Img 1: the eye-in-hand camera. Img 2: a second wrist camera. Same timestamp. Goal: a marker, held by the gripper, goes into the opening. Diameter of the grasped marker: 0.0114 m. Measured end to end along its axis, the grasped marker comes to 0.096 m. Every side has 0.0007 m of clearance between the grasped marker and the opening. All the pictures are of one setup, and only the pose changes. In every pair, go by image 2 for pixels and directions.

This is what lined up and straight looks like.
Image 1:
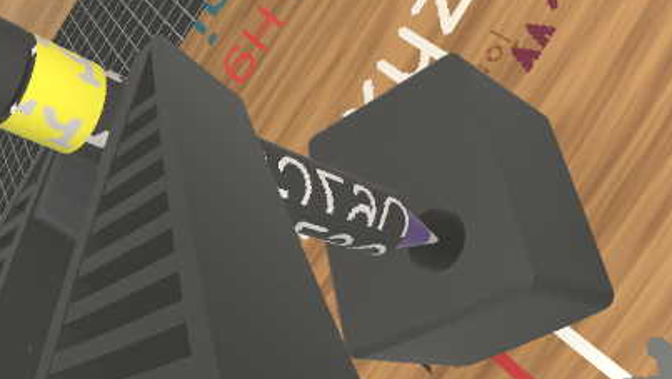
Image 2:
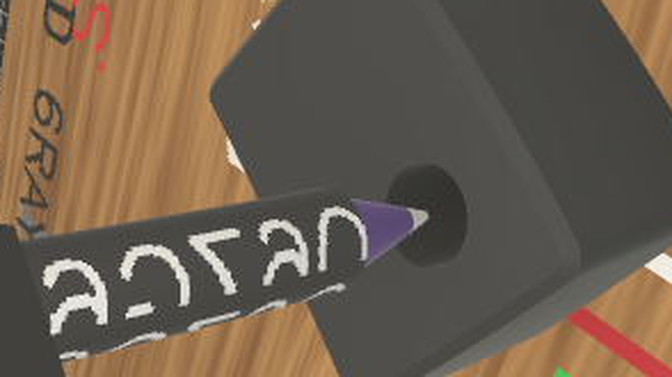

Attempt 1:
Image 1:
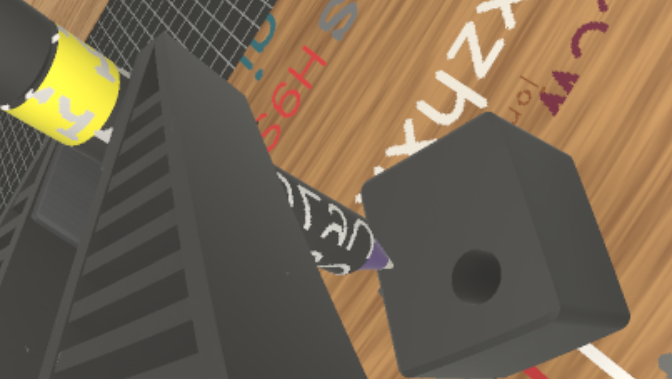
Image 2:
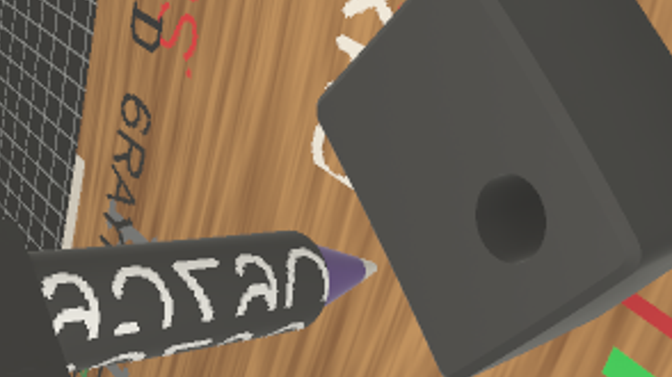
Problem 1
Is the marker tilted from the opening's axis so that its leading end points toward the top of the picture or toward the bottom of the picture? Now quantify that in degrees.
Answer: 4° down
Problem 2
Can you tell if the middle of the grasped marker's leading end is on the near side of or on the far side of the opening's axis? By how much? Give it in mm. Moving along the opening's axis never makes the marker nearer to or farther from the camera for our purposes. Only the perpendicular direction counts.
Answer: 2.0 mm to the far side
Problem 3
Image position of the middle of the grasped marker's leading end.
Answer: x=373, y=267
